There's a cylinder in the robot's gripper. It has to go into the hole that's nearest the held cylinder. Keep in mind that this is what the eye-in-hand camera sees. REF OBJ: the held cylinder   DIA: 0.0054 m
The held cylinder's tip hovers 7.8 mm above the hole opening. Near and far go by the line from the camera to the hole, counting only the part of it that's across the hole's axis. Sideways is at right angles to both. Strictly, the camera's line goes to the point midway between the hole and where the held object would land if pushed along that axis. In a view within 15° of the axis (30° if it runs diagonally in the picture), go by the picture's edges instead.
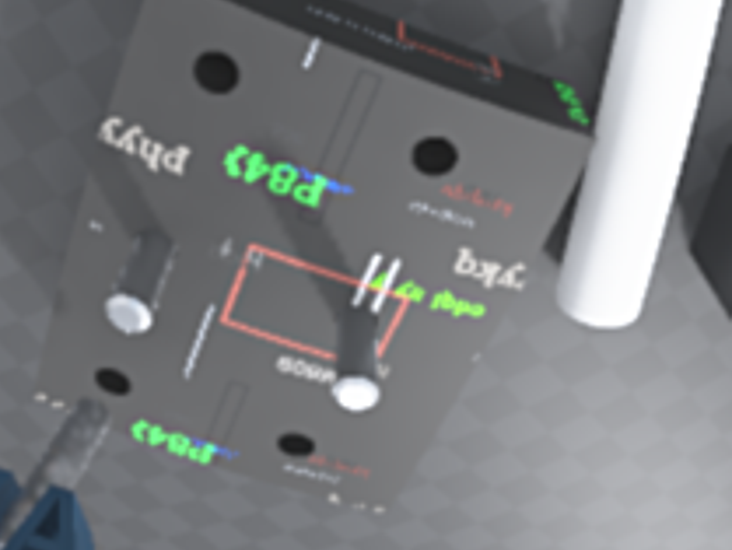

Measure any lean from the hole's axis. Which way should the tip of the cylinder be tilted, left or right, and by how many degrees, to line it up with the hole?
Left, 8 degrees
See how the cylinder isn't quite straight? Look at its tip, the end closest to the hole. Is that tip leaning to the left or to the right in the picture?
Right
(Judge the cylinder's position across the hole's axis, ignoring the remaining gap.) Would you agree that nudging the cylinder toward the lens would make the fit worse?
Yes
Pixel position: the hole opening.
(112, 381)
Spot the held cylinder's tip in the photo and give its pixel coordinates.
(96, 408)
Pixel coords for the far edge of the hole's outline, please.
(108, 393)
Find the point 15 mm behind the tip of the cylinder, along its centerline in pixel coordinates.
(52, 479)
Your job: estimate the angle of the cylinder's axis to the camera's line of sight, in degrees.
52°
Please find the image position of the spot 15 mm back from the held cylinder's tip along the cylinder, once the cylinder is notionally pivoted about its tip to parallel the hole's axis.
(68, 483)
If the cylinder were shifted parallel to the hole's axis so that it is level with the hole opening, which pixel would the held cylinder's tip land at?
(109, 374)
